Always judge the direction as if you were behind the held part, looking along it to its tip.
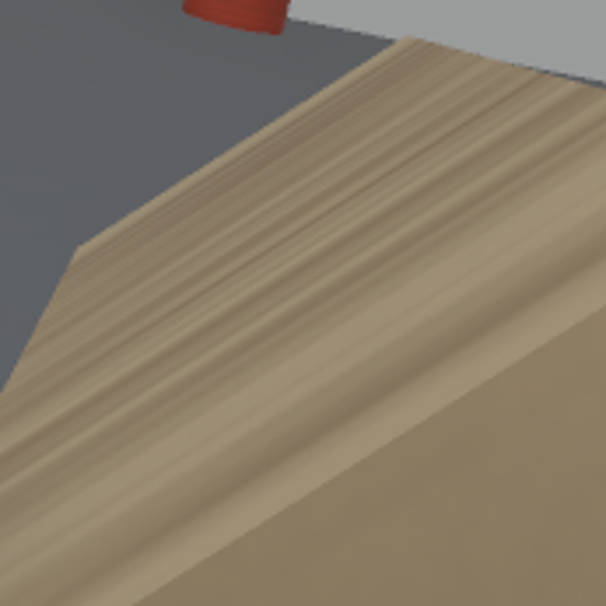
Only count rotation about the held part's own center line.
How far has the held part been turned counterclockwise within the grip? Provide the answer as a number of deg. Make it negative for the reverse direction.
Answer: +30.8
